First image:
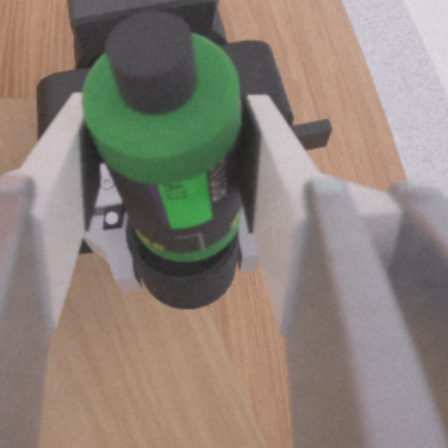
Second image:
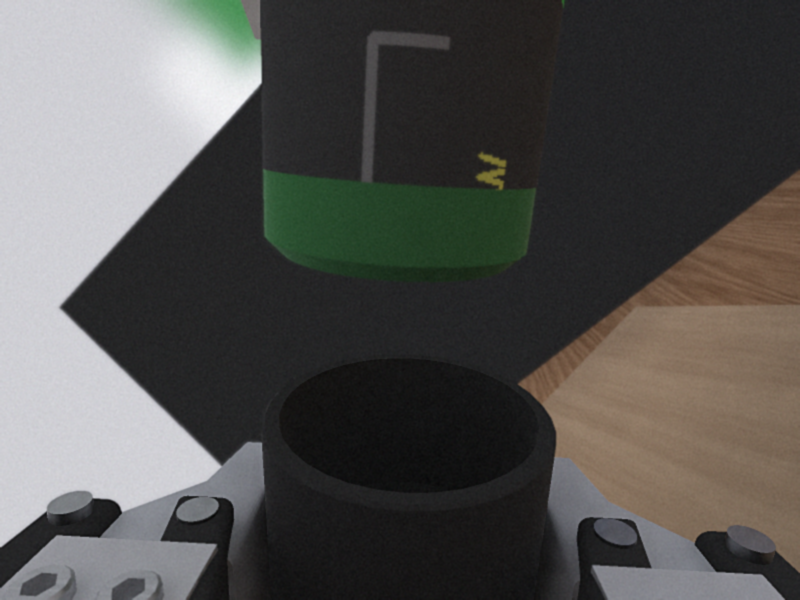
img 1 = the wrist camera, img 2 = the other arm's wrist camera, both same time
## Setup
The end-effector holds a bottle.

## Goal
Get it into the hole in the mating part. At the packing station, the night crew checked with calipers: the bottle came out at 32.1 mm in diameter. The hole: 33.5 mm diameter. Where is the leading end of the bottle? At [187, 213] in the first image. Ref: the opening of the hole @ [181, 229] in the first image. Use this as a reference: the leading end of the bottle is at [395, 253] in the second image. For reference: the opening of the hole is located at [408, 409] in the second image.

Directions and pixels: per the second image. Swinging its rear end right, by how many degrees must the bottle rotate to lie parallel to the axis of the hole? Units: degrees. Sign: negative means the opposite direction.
-2
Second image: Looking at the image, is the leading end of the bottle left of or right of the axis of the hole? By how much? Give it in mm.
Left, 2.4 mm
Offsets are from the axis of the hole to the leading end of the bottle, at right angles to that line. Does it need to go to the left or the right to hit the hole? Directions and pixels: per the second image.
right
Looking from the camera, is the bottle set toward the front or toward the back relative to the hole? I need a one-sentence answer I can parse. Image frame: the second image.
It is set toward the back.
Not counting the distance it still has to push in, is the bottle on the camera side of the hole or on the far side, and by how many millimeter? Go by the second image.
On the far side, 3.5 mm.
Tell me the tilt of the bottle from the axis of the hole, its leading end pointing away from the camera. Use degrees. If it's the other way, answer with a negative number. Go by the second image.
0
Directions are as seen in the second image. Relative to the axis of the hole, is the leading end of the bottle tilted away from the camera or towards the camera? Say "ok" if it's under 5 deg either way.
ok
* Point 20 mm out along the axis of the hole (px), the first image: [177, 204]
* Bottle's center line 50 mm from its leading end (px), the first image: [166, 119]
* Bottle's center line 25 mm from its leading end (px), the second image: [409, 32]
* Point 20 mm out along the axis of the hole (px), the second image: [414, 260]
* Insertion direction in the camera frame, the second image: [-0.03, 0.95, 0.30]
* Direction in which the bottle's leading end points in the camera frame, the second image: [-0.07, 0.95, 0.30]
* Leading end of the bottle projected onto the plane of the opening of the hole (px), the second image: [391, 395]
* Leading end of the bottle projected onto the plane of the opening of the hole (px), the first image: [191, 237]
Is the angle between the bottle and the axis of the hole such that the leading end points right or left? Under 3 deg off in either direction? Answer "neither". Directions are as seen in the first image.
neither
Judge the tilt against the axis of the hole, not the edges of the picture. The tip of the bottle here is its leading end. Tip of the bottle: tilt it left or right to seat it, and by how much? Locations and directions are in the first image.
Left by 2°
